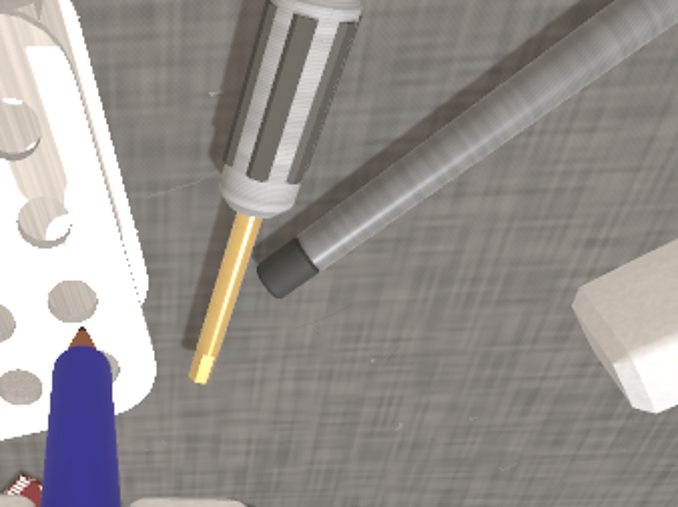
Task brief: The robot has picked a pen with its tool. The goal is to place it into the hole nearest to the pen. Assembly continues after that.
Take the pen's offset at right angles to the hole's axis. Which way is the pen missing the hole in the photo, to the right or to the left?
It's missing it to the right.
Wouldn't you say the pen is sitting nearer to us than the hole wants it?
Yes
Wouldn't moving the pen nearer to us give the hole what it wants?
No
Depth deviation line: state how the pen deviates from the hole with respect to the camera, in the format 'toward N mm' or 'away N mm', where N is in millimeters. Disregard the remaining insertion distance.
toward 5.7 mm
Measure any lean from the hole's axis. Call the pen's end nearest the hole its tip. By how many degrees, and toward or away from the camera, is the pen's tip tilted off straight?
12.6 degrees, away from the camera.
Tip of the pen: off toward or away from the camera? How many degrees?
Away, 12.6°
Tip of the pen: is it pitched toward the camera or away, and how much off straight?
Away, 12.6°
